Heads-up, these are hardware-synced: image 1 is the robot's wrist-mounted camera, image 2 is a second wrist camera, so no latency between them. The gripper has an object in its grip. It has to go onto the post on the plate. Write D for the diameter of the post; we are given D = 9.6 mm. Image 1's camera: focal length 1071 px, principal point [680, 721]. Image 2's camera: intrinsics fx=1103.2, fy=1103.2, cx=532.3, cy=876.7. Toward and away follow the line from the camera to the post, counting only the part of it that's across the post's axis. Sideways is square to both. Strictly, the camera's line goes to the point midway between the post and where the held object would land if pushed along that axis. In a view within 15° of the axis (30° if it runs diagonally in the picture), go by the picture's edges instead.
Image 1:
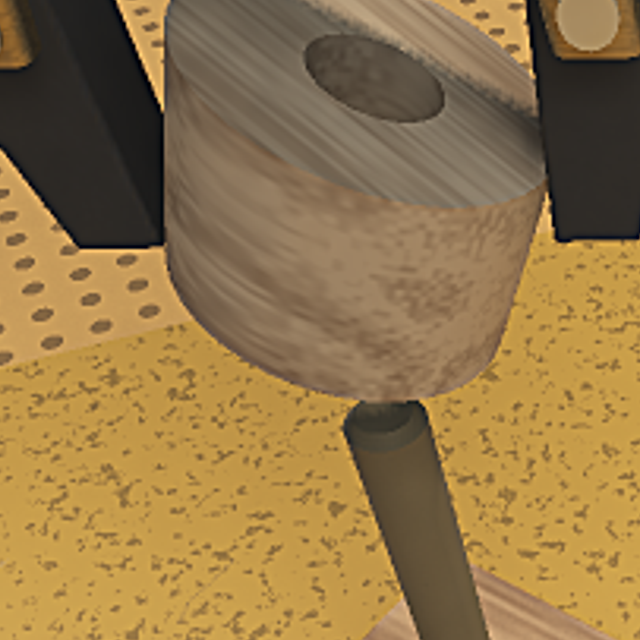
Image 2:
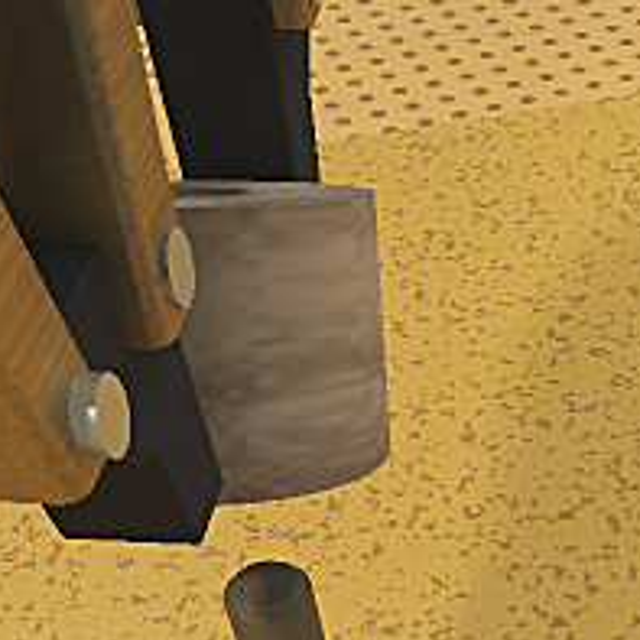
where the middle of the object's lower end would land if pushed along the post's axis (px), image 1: [383, 407]
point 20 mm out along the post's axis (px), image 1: [329, 250]
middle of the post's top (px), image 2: [264, 582]
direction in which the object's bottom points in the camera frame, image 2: [-0.01, 0.82, 0.58]

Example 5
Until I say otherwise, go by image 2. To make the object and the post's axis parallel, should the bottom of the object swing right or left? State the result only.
right

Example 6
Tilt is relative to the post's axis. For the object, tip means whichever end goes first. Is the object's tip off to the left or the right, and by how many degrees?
The left, 8.4°
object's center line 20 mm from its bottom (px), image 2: [183, 208]

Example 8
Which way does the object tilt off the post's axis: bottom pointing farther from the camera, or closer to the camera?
closer
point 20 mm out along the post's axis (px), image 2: [216, 416]
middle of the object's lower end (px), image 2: [220, 456]
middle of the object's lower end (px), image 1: [344, 284]
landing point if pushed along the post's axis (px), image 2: [257, 582]
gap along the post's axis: 15.7 mm
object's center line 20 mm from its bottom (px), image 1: [374, 91]
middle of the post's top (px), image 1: [382, 412]
